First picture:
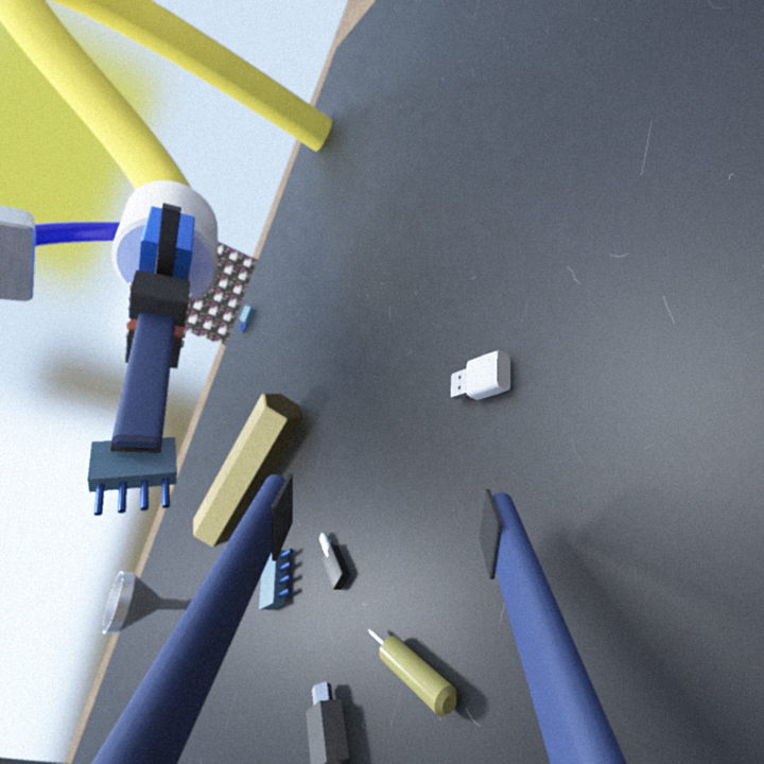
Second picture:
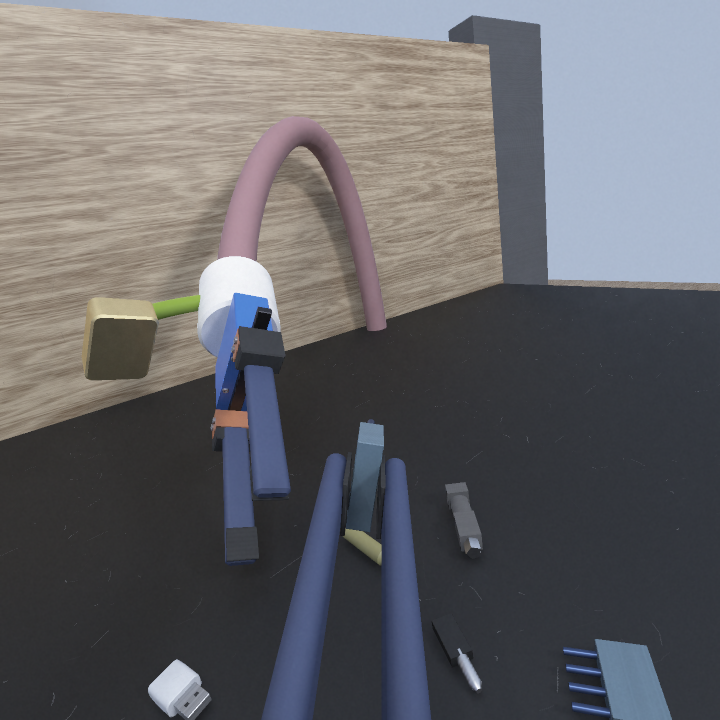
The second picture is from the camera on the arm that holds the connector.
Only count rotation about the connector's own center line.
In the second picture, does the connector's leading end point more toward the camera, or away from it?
Away
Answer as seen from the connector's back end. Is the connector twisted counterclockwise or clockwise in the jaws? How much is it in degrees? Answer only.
4° clockwise
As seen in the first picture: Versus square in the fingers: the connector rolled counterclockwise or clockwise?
Counterclockwise
